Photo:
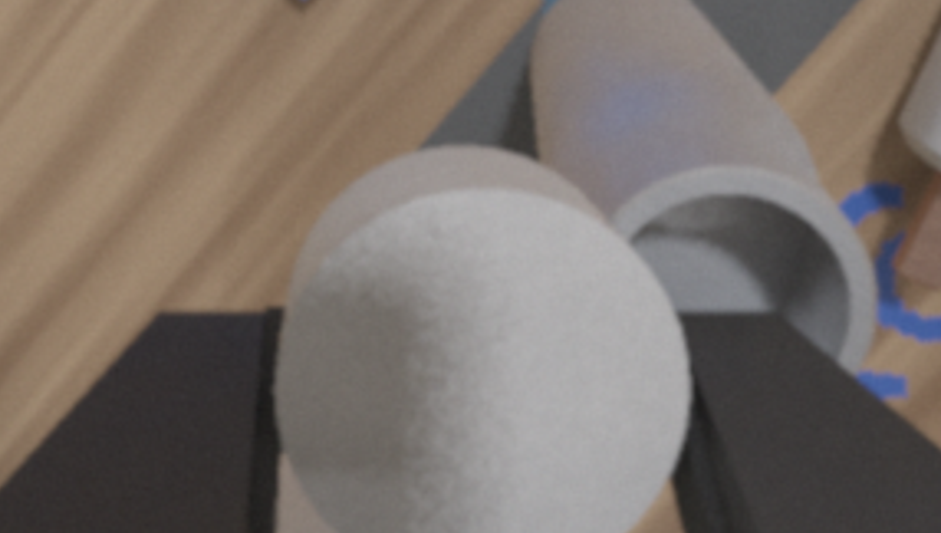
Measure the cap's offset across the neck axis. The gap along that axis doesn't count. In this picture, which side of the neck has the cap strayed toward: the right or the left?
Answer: It has strayed toward the left.
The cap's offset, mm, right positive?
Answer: -19.5 mm
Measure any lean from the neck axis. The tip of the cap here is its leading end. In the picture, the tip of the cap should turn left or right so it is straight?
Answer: right
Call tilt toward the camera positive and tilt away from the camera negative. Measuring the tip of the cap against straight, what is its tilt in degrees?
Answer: -4.2°
